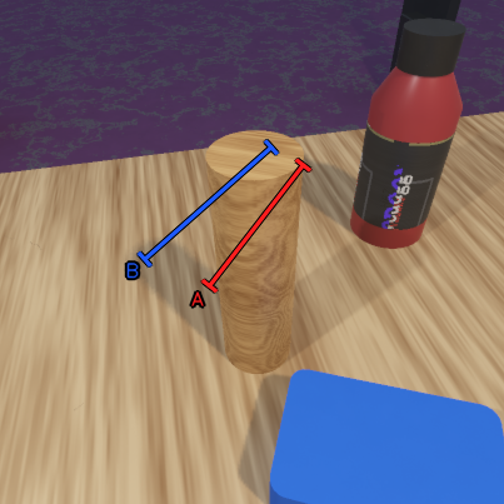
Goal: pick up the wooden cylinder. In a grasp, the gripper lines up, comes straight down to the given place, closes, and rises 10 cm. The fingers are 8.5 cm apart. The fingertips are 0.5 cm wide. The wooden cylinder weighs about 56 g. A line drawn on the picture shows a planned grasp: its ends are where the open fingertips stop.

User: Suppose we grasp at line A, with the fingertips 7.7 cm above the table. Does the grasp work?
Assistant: Yes
